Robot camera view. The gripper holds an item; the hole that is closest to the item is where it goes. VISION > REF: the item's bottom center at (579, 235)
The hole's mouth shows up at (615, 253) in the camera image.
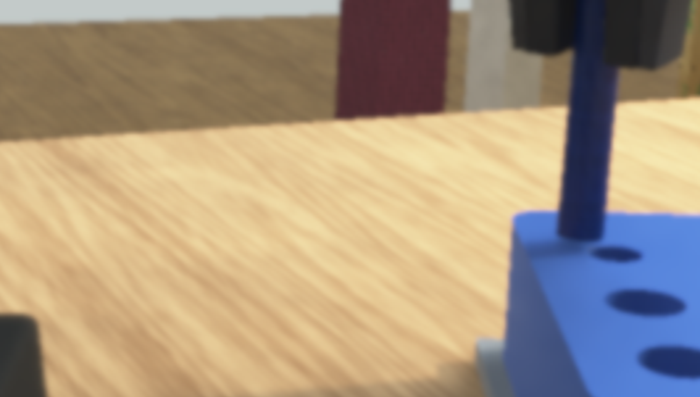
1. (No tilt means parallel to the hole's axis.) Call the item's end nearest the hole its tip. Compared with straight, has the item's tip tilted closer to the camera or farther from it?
Closer to the camera.

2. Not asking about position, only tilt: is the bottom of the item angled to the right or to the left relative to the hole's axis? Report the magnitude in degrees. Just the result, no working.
left, 1°

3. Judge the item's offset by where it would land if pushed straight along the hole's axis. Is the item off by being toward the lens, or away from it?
Away from the lens, 2.7 mm.
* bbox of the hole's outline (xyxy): [588, 245, 642, 261]
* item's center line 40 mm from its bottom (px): (598, 35)
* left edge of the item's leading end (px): (555, 233)
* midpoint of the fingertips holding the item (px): (596, 52)
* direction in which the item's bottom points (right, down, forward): [-0.08, 0.99, 0.12]
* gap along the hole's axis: 2.2 mm
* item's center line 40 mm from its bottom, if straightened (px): (594, 37)
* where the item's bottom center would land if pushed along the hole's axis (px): (579, 246)
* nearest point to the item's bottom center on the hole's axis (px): (616, 242)
